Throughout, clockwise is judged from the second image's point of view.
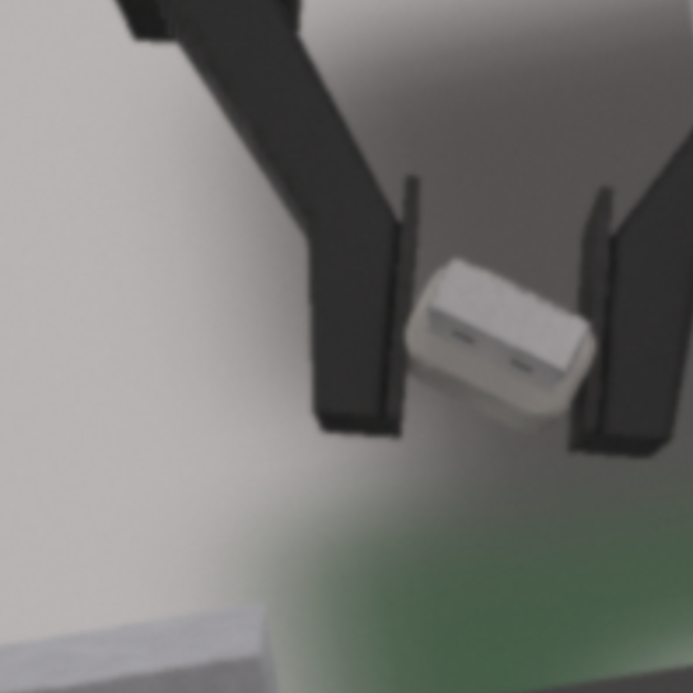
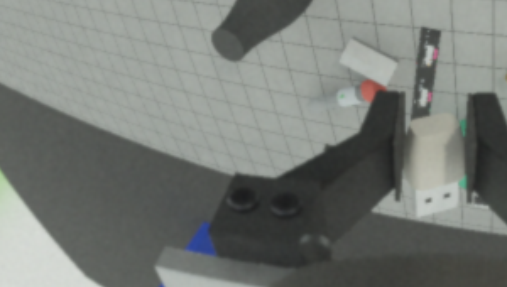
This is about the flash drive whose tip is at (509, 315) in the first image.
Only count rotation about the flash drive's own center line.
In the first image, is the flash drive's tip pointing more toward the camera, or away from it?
toward

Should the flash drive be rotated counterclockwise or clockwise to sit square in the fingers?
clockwise

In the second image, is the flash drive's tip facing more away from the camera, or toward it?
away
